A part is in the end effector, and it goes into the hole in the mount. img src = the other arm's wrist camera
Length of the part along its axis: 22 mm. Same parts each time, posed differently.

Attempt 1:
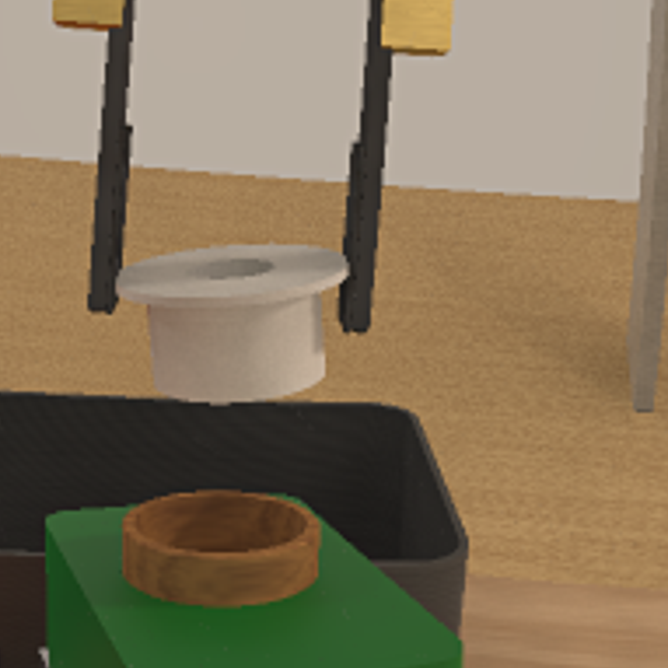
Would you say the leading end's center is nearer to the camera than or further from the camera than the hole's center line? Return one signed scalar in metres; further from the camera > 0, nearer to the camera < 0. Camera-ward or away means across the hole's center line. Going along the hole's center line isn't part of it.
0.002

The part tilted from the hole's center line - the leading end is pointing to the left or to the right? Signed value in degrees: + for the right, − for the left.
5
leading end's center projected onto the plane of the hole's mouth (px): (237, 519)

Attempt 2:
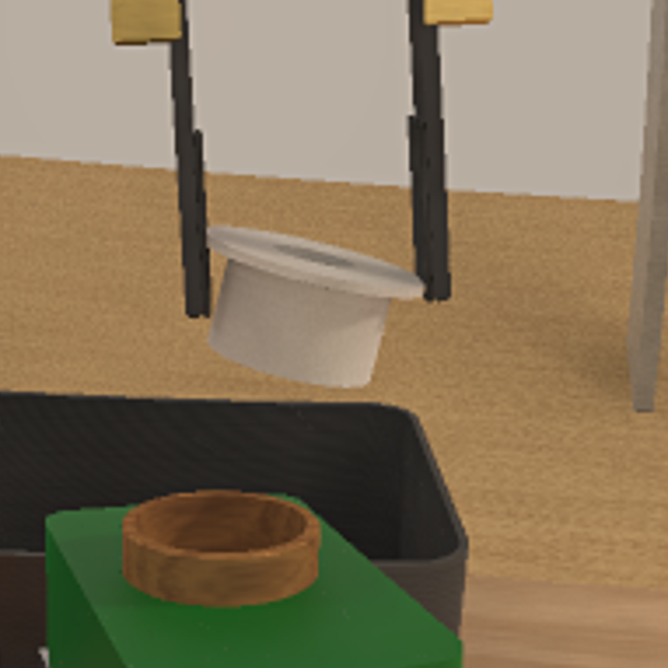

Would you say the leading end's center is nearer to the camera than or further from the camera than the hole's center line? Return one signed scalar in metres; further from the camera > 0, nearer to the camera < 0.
0.010

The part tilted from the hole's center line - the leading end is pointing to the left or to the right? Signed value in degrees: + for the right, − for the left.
-13
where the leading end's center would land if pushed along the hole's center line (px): (285, 507)
